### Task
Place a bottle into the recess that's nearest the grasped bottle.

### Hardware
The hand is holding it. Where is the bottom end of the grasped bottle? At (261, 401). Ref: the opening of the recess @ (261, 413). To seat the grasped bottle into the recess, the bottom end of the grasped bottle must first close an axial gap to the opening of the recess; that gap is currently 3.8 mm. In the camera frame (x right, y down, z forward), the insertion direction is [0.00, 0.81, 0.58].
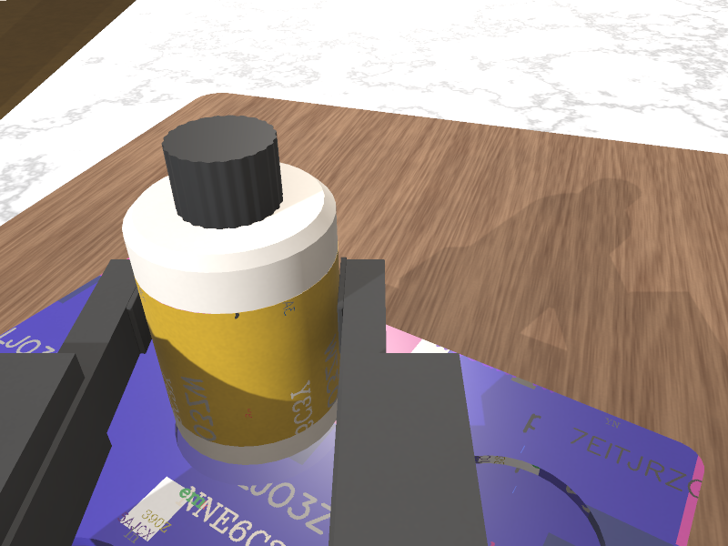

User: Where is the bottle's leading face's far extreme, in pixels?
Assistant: (254, 351)
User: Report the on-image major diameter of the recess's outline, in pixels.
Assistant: 173
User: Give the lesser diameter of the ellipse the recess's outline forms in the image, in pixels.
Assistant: 126
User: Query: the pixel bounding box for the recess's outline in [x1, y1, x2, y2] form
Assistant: [175, 355, 345, 485]
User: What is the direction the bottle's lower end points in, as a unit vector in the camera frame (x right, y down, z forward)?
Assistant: [0.00, 0.81, 0.59]
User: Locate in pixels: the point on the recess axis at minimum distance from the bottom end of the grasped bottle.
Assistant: (260, 402)
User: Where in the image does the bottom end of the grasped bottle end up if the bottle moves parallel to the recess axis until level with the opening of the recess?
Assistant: (263, 412)
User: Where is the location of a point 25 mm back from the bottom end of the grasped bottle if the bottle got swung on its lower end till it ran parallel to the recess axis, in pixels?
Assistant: (248, 314)
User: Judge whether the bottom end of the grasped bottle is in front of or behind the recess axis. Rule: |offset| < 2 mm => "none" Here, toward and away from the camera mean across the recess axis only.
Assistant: none
